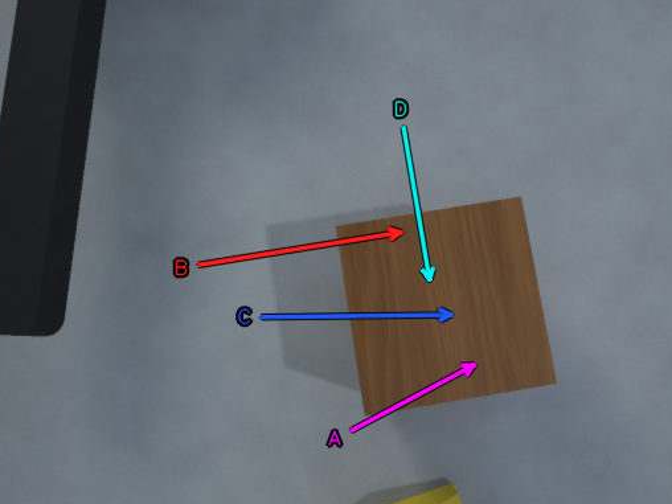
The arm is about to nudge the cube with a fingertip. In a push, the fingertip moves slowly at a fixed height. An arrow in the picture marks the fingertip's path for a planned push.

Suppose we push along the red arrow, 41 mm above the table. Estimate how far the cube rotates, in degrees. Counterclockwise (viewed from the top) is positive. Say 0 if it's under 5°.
-33
